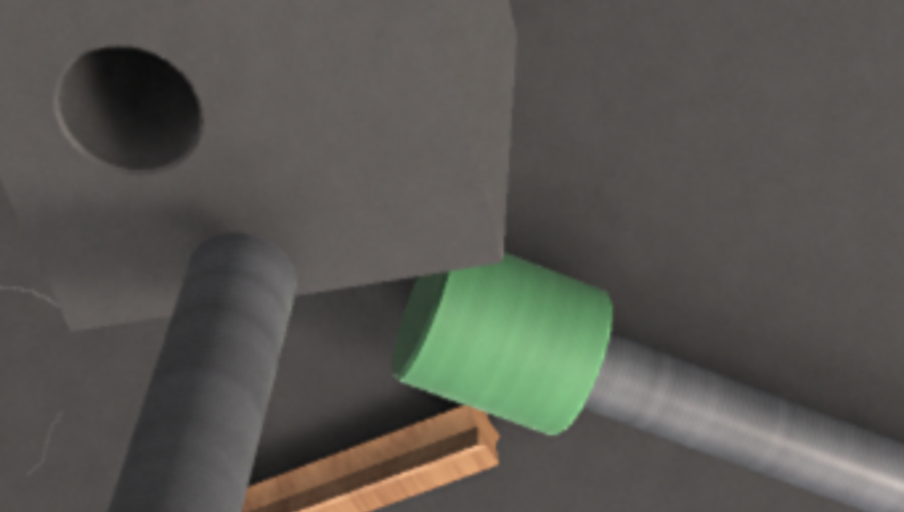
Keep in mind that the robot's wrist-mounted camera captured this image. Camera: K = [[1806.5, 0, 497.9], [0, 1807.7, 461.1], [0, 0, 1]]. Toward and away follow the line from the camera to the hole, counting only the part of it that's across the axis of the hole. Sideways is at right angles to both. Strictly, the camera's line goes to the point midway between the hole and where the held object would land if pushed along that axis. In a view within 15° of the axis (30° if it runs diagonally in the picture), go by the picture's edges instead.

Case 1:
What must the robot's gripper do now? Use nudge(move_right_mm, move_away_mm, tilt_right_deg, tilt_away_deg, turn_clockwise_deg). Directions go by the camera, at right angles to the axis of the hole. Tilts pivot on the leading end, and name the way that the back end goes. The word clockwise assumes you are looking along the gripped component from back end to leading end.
nudge(-12.1, -8.8, 1, 0, 0)

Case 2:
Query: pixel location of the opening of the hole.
(128, 111)

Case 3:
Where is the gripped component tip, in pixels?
(243, 272)

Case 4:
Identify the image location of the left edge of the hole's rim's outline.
(59, 88)

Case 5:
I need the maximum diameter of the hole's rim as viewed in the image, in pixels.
146 px

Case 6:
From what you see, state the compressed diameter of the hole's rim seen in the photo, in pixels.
118 px

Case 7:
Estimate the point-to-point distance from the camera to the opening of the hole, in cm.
14.5 cm

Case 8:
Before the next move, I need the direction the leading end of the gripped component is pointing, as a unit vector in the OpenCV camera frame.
[0.06, -0.66, 0.75]

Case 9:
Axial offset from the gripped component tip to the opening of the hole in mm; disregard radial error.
4 mm

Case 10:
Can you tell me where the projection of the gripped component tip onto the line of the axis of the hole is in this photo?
(119, 135)

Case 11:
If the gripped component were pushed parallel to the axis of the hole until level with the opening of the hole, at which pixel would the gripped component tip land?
(250, 247)
